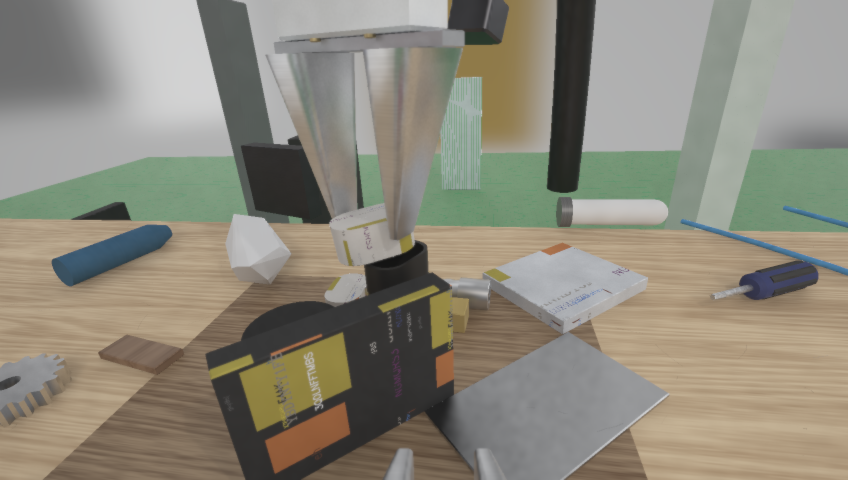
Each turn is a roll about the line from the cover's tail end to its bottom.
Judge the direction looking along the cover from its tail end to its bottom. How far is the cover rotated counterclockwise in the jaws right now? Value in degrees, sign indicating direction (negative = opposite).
-31

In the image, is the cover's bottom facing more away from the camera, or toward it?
away

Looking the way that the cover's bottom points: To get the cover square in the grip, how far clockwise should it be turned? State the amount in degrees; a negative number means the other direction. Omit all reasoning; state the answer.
-31
